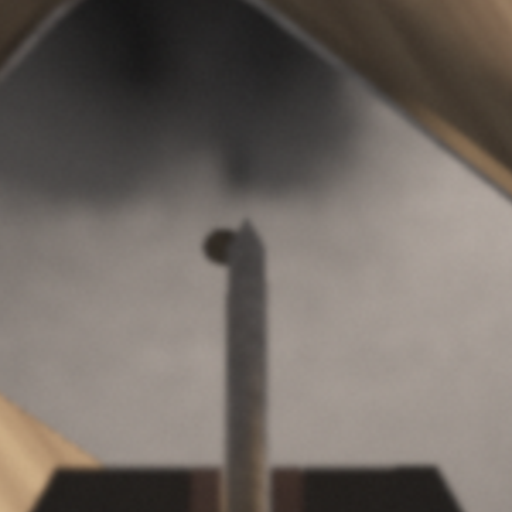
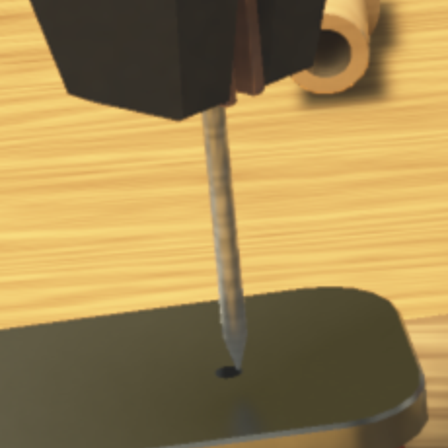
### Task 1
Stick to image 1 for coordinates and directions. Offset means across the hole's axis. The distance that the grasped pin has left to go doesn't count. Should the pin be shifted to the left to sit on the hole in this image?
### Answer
Yes

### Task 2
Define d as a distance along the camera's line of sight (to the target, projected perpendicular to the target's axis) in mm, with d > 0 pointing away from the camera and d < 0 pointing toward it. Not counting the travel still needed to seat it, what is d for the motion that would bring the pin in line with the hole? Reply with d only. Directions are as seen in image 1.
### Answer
3

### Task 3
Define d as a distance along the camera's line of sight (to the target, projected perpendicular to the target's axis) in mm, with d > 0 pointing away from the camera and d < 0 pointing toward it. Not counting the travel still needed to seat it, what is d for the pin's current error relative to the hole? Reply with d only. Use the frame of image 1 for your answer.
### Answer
-3

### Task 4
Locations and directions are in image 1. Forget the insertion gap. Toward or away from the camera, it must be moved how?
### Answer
Away from the camera

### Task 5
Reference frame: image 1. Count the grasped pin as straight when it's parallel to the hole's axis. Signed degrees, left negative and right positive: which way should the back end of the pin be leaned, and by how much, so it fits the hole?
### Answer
+3°
